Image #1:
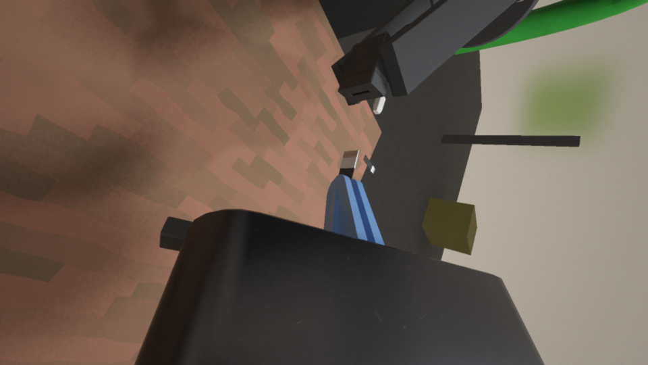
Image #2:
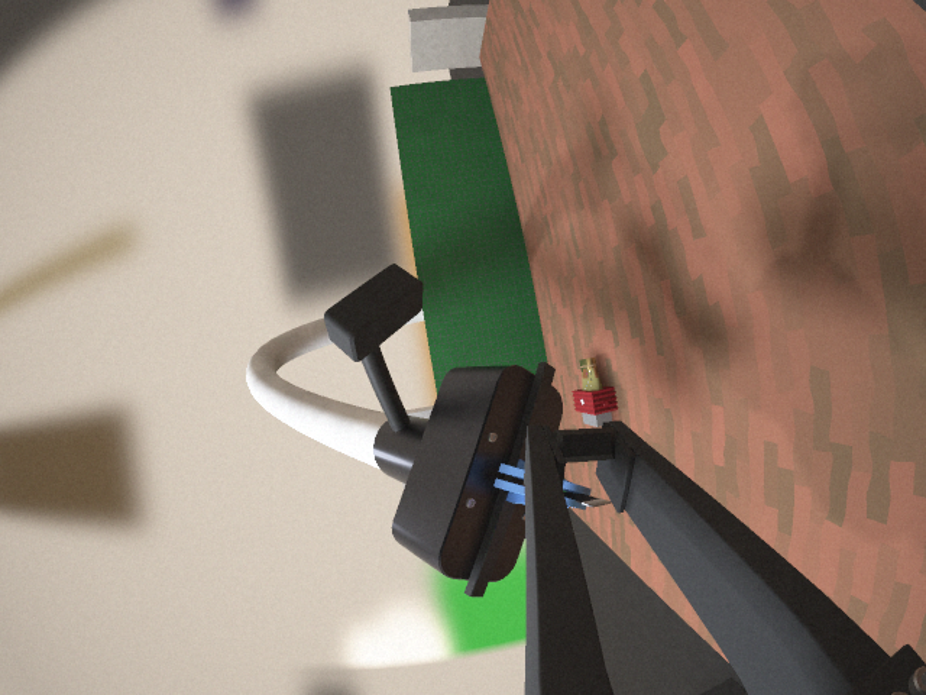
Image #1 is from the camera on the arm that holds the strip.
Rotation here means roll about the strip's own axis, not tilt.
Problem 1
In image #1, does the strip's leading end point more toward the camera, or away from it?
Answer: away
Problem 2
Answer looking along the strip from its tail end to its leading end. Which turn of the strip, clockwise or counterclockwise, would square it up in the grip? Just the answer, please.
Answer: counterclockwise
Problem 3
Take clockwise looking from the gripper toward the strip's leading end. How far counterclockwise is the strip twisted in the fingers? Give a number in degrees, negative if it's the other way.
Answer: -24.1
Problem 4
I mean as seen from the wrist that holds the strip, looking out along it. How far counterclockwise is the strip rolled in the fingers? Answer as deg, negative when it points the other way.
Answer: -24.1
